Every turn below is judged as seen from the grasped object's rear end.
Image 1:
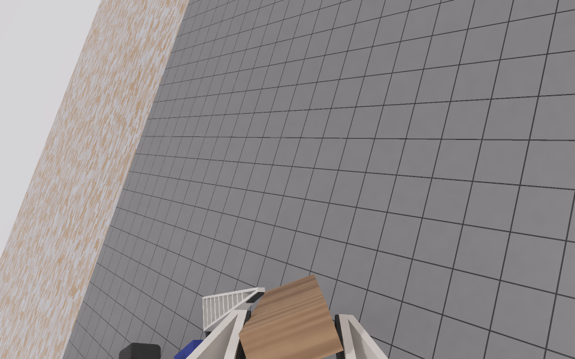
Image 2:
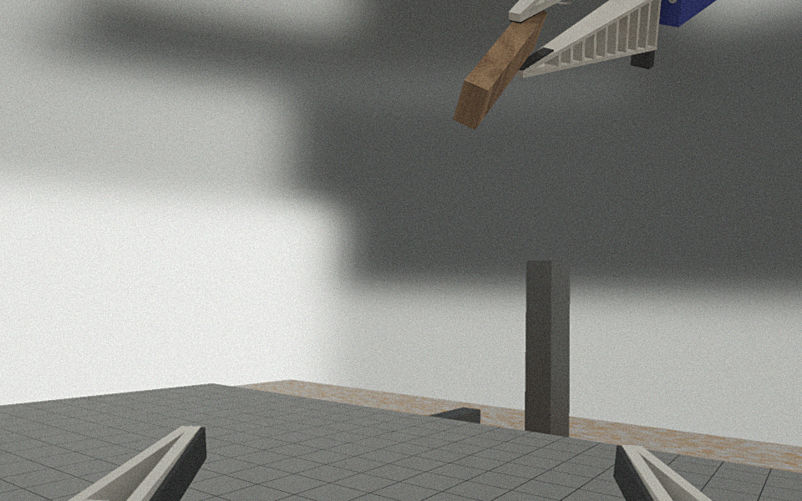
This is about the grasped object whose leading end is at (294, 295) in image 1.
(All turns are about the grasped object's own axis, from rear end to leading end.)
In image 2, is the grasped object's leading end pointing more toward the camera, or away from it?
Toward

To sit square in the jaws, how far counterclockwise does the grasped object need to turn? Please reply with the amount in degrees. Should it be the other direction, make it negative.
-22
